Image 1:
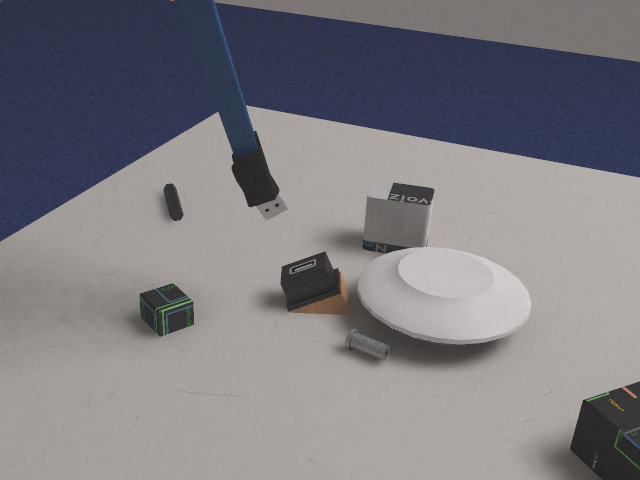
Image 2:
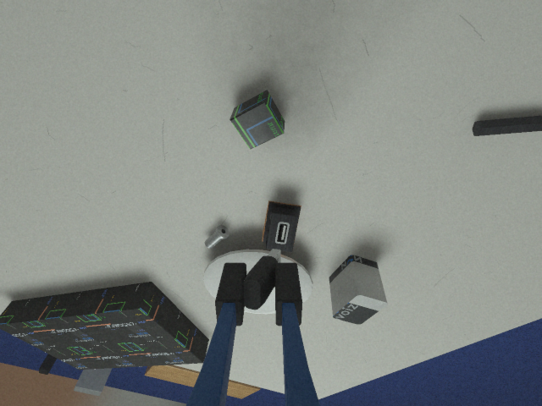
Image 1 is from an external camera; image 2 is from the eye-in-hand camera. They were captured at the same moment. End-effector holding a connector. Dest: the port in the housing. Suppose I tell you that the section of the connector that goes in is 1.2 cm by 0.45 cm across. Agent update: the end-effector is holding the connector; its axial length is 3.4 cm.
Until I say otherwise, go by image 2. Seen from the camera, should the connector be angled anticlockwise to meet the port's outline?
No
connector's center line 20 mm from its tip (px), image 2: (263, 278)
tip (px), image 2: (276, 260)

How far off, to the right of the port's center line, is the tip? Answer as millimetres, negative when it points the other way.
-4.2
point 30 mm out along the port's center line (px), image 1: (279, 217)
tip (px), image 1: (276, 212)
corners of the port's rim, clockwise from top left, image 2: (280, 223), (287, 224), (284, 242), (276, 241)
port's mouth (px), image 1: (302, 266)

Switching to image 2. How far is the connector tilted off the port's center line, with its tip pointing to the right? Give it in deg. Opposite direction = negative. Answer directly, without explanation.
17

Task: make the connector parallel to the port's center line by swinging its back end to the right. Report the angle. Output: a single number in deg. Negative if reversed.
17
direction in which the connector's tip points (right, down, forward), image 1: [0.38, 0.62, 0.69]
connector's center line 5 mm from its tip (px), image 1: (271, 205)
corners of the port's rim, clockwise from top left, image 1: (291, 268), (314, 260), (314, 265), (291, 273)
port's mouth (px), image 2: (282, 233)
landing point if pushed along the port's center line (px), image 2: (275, 233)
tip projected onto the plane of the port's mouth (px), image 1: (303, 270)

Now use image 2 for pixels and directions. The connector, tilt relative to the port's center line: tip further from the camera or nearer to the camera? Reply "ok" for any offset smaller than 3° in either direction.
further

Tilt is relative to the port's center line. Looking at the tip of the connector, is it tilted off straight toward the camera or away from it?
Away
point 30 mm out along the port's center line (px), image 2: (284, 255)

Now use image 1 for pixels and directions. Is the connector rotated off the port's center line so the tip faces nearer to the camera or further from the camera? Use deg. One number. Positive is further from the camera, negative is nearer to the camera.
17
